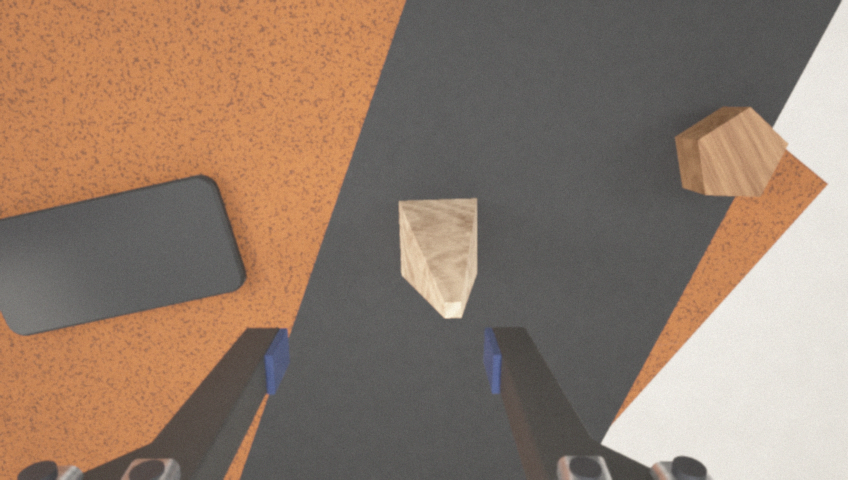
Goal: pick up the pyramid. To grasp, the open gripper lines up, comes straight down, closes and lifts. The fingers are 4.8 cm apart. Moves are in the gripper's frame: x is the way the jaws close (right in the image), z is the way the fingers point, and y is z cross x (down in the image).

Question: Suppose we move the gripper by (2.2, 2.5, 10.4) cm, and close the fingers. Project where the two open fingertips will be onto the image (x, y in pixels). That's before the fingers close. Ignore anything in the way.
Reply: (394, 289) and (499, 289)

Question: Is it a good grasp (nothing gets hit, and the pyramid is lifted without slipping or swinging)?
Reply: Yes
